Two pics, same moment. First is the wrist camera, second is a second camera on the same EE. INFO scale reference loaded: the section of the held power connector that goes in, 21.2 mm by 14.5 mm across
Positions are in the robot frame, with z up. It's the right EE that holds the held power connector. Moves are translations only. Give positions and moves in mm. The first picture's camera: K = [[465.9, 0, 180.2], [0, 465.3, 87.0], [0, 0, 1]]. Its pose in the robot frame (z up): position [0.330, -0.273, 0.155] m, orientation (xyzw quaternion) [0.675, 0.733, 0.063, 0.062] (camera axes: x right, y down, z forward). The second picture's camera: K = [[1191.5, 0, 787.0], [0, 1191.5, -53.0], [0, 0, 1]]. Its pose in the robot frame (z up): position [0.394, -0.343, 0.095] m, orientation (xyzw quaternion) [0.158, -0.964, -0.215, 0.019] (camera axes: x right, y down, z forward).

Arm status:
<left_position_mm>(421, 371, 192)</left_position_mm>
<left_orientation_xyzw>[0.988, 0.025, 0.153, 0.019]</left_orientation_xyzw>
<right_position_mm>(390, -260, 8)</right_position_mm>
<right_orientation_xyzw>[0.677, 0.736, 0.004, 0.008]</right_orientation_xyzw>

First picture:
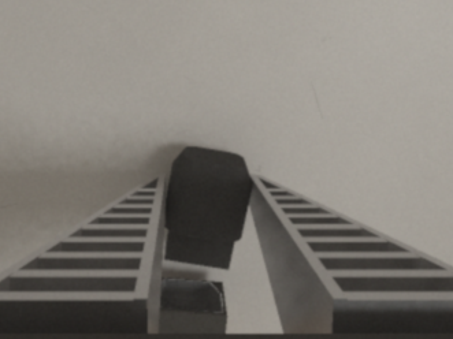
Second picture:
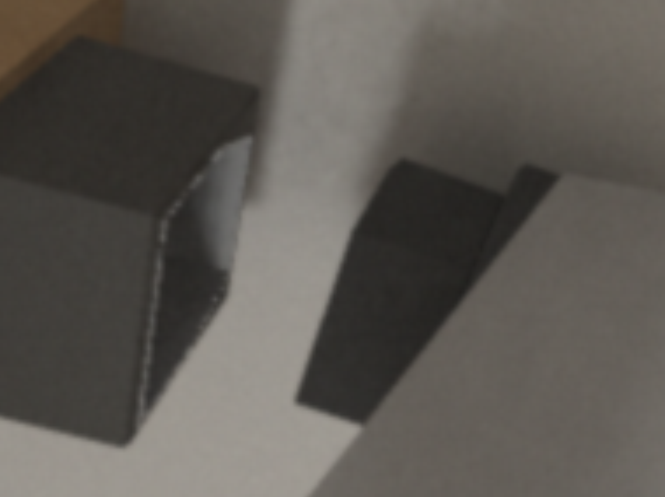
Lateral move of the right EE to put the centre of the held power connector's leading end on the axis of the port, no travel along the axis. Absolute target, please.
(390, -262, 15)
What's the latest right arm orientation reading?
[0.677, 0.736, 0.004, 0.008]
